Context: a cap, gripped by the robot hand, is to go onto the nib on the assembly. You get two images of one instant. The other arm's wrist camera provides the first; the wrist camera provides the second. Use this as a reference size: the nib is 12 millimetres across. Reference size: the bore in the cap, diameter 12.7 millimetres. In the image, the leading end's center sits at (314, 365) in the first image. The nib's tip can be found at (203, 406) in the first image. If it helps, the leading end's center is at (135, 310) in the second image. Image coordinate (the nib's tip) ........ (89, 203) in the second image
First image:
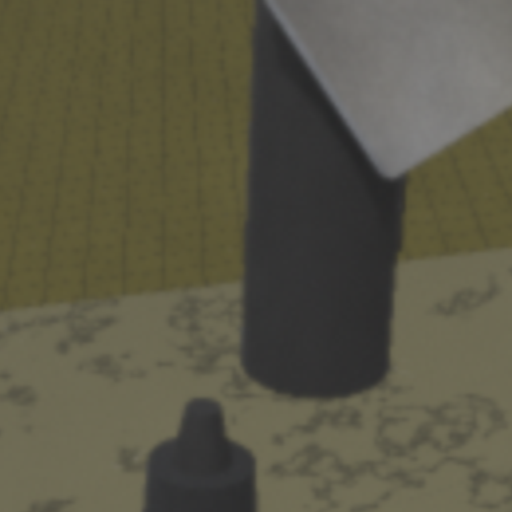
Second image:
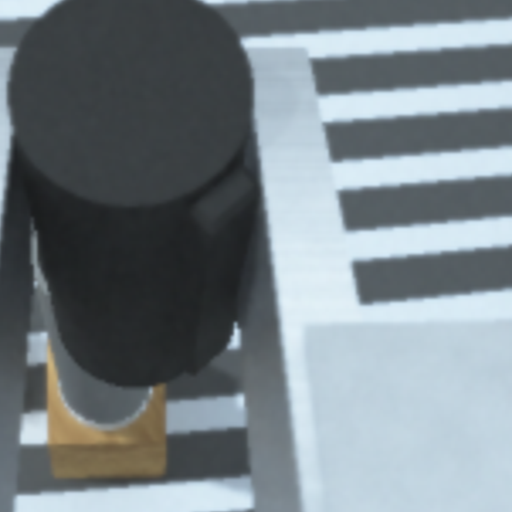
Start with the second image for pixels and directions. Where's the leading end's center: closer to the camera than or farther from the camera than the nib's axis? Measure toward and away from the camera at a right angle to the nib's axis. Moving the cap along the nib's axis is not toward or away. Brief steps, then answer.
The second image: leading end at (135, 310), nib at (89, 203)
The first image: leading end at (314, 365), nib at (203, 406)
Let g be the gap along the axis, d the offset away from the second image's camera, and s the offset to the right in the second image
s ≈ 3.8 mm
In the second image it looks -10.2 mm out along the axis: 0.33 g + 0.94 d - 0.04 s = -10.2
In the first image it looks 4.4 mm out along the axis: 0.88 g - 0.05 d + 0.47 s = 4.4
Solving: g = 2.3 mm, d = -11.5 mm
So: closer
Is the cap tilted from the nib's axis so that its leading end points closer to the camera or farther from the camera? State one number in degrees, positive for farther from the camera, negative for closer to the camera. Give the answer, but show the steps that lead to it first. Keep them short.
If it were straight, the cap would be seen about 15° from end-on
It's seen about 15° from end-on
Its tail end leans 15 - 15 = 0°
So: 0
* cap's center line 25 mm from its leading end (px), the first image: (327, 129)
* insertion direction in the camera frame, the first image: [-0.07, 0.93, 0.35]
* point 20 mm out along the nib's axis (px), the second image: (82, 125)
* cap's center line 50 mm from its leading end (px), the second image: (130, 89)
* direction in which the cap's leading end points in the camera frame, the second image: [0.01, 0.41, 0.91]
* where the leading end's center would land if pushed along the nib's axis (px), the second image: (135, 316)
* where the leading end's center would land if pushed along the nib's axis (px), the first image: (313, 386)
